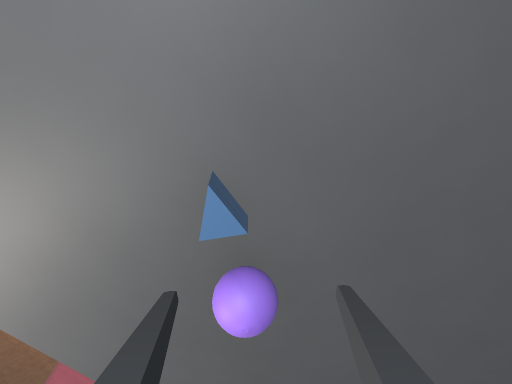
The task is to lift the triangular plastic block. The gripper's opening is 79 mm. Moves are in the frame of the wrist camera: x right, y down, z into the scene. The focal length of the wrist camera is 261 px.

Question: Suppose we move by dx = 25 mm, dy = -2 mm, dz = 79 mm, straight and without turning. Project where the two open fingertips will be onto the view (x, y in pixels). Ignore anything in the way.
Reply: (238, 253) and (336, 250)

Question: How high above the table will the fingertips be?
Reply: -11 mm

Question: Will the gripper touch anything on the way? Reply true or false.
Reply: true

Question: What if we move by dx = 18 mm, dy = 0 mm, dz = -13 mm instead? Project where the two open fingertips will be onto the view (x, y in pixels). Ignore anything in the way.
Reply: (209, 307) and (386, 301)

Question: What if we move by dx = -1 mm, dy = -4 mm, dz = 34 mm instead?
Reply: (193, 266) and (318, 262)
